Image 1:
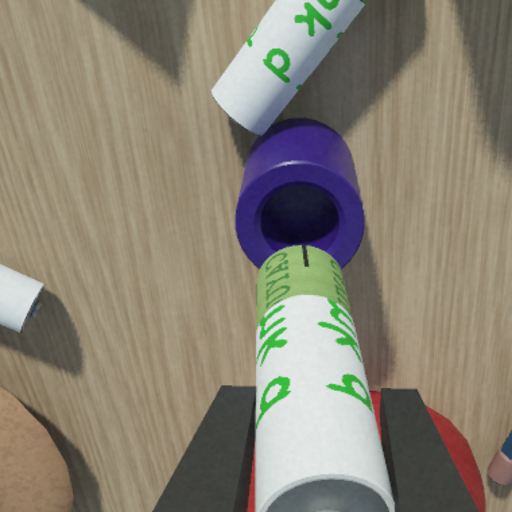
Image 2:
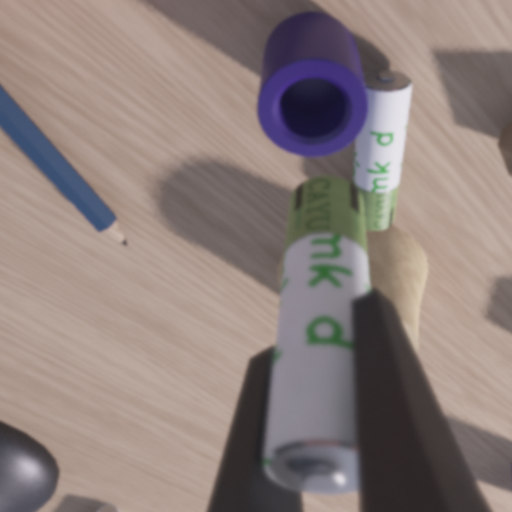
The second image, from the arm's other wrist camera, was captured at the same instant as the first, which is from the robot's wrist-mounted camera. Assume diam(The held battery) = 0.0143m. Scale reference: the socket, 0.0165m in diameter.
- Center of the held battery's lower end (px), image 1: [300, 284]
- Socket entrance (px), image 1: [299, 226]
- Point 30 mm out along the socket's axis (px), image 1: [299, 298]
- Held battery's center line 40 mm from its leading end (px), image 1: [319, 455]
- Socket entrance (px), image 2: [312, 111]
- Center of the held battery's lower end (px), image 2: [326, 203]
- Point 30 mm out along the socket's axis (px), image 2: [314, 186]
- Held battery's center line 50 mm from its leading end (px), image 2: [322, 471]
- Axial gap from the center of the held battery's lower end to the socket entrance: 31.8 mm
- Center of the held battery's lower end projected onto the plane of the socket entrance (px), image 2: [321, 121]
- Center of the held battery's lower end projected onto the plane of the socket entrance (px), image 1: [300, 209]
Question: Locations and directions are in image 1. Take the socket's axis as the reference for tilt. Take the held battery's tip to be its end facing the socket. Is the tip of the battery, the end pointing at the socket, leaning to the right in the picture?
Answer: No
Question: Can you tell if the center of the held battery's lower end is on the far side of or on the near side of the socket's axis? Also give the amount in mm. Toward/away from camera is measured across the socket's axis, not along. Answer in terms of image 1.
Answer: Near side, 3.6 mm
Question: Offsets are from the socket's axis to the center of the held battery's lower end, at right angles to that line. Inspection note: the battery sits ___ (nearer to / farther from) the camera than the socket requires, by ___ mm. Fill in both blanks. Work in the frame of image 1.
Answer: Nearer to, 3.6 mm
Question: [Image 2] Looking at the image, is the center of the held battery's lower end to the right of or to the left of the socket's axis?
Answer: Right
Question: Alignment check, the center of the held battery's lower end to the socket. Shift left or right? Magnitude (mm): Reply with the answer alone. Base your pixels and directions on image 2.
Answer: Left, 2.0 mm
